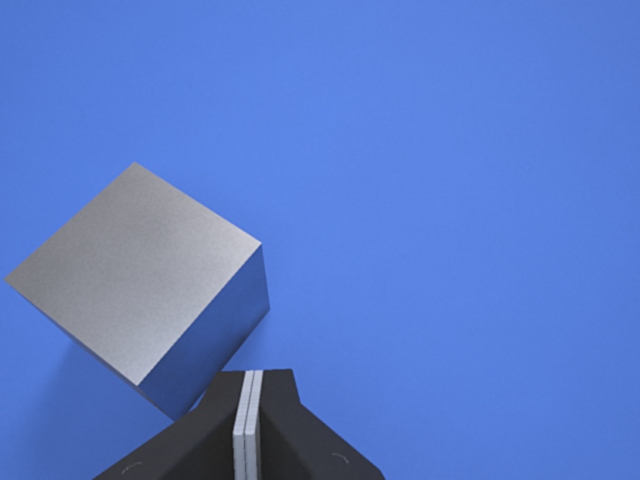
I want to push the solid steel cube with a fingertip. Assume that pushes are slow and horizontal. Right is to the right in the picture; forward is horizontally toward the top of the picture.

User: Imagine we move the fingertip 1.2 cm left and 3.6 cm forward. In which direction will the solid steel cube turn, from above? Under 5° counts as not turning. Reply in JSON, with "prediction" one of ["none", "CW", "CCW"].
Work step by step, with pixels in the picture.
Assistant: The push goes from (256, 409) to (223, 291).
In the picture, it goes mostly up.
The center of mass is at (156, 296). Projected to the push's height, it's at (150, 285).
The push's line passes right of the center of mass.
Pushing up, right of the center of mass, turns it counterclockwise.
Answer: {"prediction": "CCW"}
